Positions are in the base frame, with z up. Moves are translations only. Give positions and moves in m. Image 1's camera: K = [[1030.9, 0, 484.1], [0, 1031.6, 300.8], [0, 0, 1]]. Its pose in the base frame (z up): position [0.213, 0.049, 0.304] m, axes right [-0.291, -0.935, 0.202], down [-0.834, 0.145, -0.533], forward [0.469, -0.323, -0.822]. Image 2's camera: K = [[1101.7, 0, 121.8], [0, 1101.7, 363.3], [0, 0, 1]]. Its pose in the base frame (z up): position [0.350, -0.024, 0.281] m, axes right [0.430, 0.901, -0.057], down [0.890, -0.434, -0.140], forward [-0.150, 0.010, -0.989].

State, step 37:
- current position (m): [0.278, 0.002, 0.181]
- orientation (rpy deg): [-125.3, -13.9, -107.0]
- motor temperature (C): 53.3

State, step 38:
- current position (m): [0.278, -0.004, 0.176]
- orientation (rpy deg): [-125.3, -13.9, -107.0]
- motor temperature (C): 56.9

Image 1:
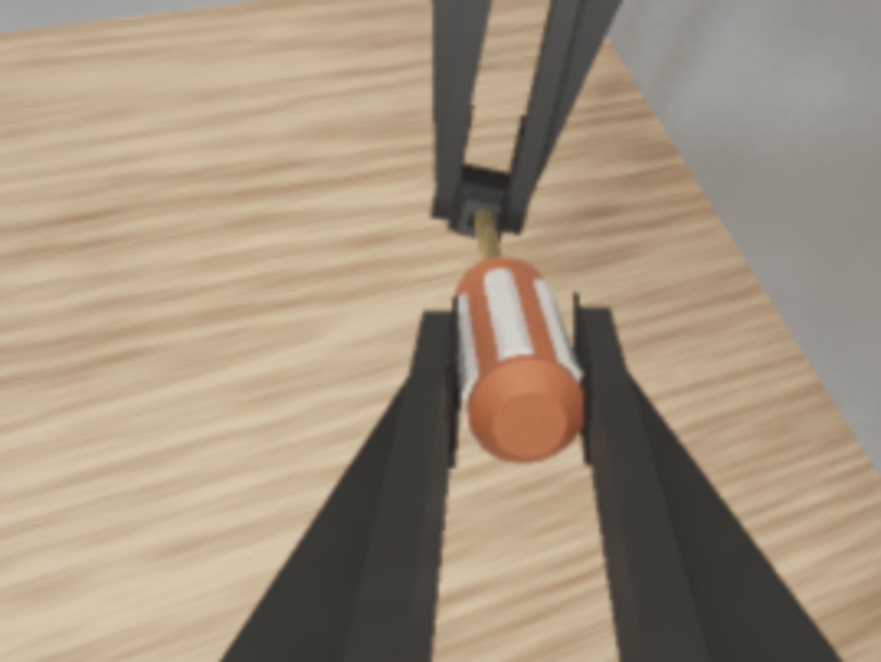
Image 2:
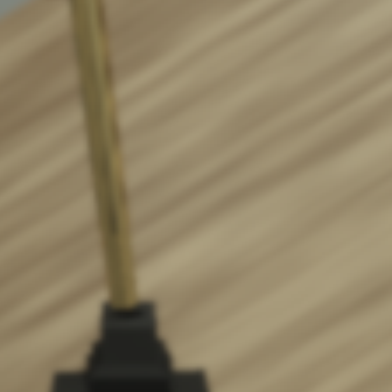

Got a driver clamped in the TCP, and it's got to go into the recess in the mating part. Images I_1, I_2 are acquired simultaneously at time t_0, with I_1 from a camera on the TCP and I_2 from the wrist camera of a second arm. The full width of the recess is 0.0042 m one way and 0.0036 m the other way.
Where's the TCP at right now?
[0.278, -0.004, 0.176]

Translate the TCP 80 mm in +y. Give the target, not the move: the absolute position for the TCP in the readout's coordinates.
[0.278, 0.076, 0.176]

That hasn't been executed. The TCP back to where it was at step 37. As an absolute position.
[0.278, 0.002, 0.181]

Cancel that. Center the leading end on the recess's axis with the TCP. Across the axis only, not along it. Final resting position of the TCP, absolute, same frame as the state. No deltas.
[0.277, -0.003, 0.175]

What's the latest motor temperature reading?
56.9 C
